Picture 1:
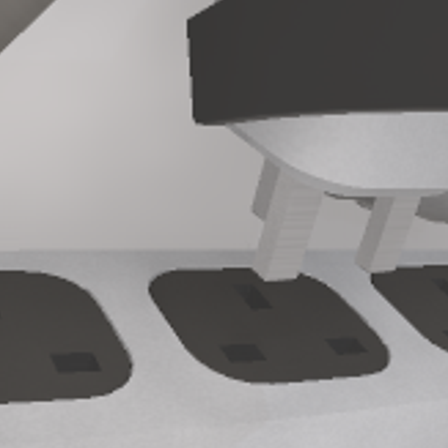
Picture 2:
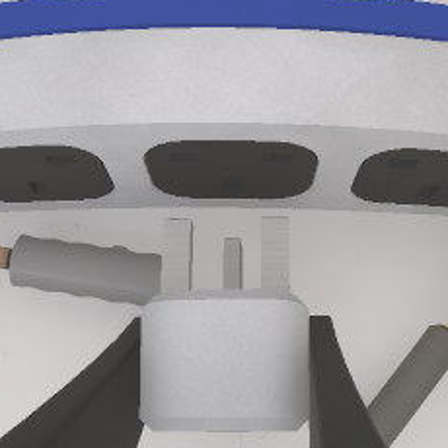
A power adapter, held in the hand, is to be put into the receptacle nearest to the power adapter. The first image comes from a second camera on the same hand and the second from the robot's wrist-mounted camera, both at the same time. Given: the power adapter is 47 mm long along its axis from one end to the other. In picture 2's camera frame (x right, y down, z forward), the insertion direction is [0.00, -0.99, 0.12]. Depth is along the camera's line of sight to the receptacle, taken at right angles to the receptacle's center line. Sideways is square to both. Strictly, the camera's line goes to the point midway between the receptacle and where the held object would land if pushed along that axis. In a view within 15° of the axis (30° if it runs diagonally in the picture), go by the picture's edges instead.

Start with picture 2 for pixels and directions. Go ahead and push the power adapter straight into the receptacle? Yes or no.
No. Turn the power adapter 4° clockwise, as seen from its back end. Then push it straight in.
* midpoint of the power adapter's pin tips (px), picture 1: [294, 243]
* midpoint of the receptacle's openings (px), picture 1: [271, 318]
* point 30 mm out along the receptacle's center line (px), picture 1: [320, 167]
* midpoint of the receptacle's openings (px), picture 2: [231, 173]
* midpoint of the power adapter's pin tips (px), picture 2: [230, 232]
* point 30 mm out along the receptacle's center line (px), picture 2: [228, 290]
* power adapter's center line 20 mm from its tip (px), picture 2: [229, 313]
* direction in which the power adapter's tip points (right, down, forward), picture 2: [-0.01, -0.99, 0.12]
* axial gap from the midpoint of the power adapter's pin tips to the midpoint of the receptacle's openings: 15 mm
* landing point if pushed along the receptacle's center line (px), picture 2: [232, 173]
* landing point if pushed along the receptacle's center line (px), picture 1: [269, 317]

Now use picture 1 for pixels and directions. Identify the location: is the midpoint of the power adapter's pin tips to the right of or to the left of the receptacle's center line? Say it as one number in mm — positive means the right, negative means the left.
0
